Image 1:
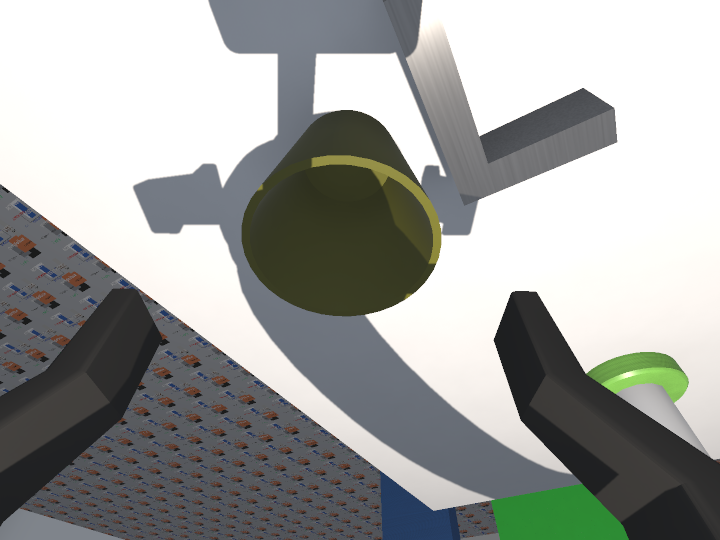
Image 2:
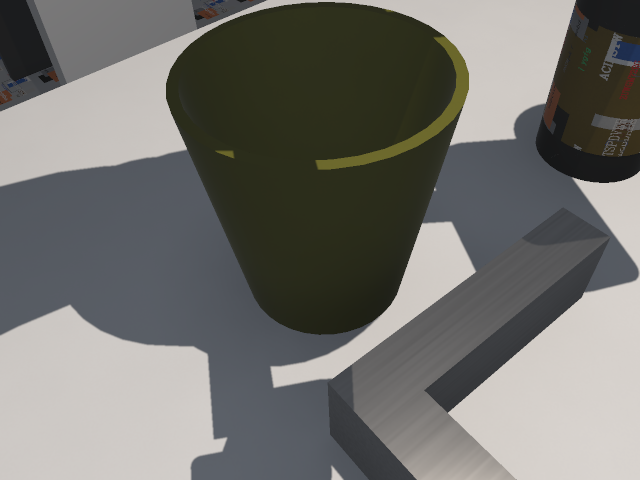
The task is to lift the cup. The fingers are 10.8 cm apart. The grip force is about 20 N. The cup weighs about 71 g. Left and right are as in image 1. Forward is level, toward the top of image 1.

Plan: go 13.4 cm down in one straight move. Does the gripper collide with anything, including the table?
Yes
